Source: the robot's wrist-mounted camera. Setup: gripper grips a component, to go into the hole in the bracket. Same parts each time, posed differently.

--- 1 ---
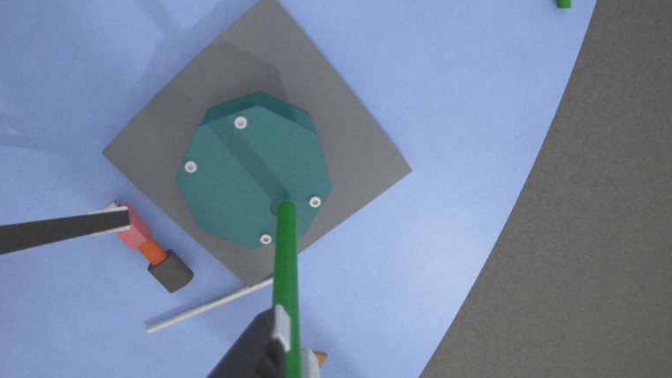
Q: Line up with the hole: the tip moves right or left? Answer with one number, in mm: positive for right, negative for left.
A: -3.3
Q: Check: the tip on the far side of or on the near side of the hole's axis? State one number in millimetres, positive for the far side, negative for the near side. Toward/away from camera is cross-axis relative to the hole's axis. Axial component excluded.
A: -1.9

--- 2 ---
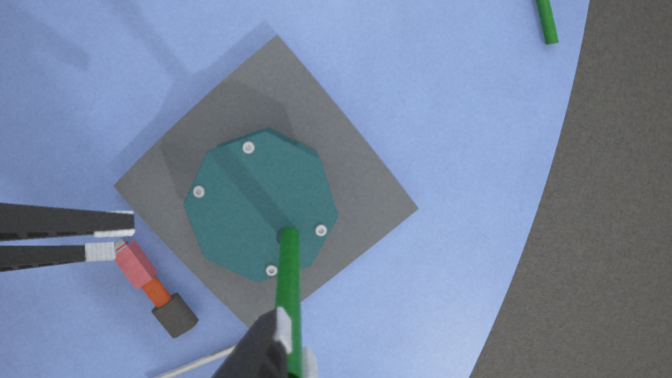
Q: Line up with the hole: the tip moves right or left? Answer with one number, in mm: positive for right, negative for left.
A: -2.0
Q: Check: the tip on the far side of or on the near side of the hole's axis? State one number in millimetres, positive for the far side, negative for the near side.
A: -0.9

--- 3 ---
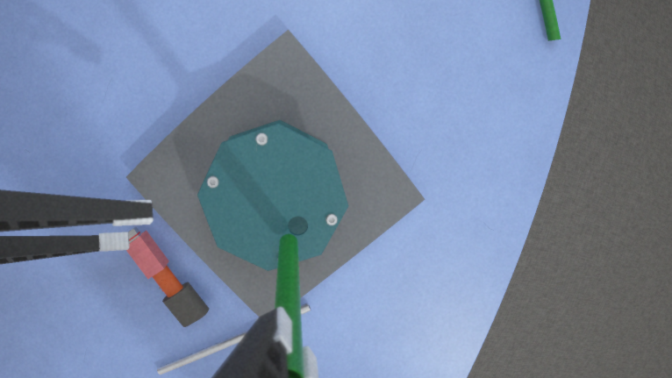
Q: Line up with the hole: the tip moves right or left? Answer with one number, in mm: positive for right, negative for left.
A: 5.2
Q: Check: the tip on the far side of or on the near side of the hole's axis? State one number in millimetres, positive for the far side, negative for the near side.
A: 6.5
